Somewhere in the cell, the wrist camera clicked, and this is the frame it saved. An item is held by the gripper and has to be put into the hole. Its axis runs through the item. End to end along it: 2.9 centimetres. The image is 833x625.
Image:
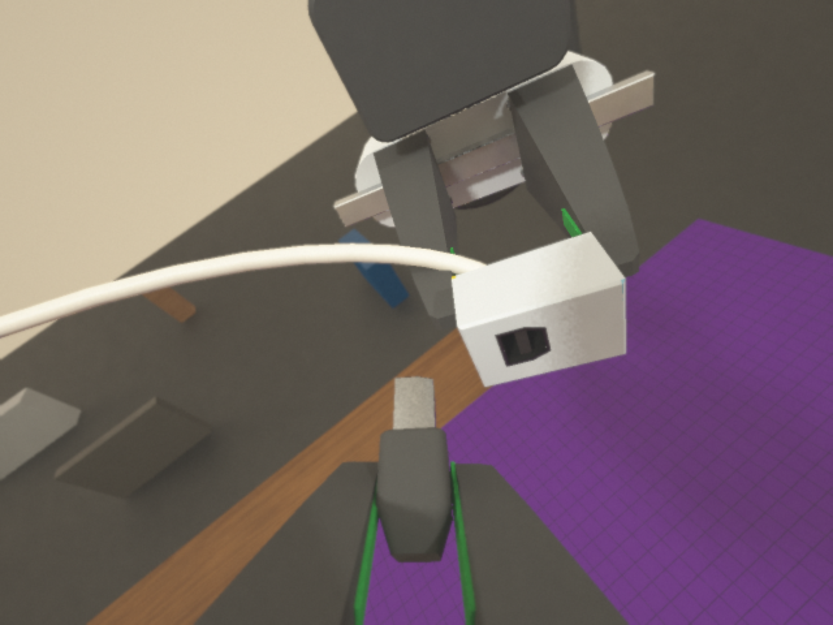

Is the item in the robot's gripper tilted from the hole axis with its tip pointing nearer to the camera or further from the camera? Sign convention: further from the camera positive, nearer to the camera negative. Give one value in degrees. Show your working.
If it were straight, the item would be seen about 53° from end-on
It's seen about 59° from end-on
Its tail end leans 59 - 53 = 6° further from the camera, so its tip points nearer to the camera
So: -6
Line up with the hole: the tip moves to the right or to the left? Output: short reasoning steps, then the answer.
Tip at [416, 386], hole at [524, 345]
Gap along the axis ≈ 2.1 mm
Pushed straight in, it lands at [416, 378]
Its miss has a component of 111.4 px to the left
Scale that way ≈ 5.05 px/mm
Offset = 111.4 / 5.05 = 22.1 mm
So: Right
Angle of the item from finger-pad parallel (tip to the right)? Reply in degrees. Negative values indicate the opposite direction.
-1
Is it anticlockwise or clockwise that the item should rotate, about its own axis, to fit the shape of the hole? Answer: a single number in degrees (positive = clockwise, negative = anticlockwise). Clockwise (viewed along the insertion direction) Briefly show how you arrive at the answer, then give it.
Across its tip, its midline runs from [398, 387] to [433, 385]
Matched to the hole, that would run from [399, 390] to [432, 382]
So it's rolled about 16° clockwise
So: -16
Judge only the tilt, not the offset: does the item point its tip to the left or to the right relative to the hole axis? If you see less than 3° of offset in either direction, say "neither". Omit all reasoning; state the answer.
neither
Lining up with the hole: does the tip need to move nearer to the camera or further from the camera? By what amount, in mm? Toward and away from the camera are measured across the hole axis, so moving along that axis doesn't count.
Nearer, 6.0 mm
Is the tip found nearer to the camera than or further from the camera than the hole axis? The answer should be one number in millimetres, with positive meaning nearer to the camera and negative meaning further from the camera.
-6.0
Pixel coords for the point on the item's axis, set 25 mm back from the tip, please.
[416, 524]
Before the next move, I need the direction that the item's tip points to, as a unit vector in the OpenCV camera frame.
[-0.01, -0.75, 0.66]
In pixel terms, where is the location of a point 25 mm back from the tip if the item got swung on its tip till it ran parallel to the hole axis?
[415, 519]
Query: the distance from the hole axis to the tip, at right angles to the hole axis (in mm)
22.9 mm
